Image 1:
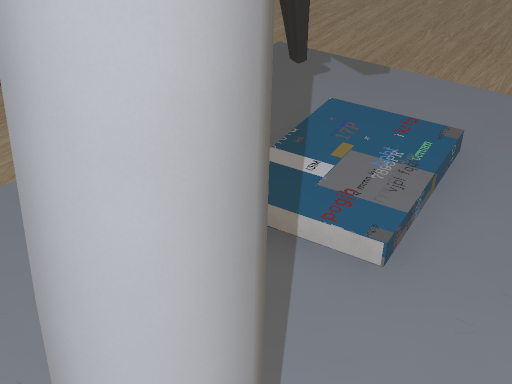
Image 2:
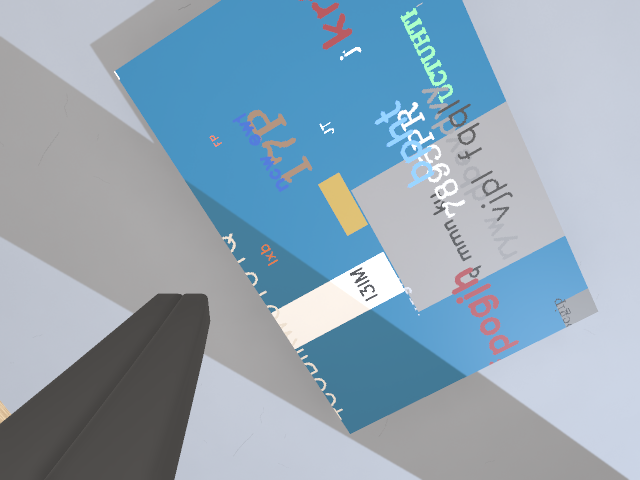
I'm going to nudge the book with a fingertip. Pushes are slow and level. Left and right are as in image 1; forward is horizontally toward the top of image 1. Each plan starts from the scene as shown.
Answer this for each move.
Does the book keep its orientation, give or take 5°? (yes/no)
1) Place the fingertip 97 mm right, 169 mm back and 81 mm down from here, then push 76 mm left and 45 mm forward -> no
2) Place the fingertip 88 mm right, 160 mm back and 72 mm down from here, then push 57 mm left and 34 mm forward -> no
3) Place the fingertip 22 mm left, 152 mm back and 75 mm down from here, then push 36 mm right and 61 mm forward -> yes
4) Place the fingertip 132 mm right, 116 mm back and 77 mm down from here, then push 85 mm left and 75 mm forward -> yes
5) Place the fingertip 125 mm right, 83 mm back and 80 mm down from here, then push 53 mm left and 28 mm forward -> yes
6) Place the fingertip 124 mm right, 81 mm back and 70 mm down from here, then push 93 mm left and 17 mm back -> no
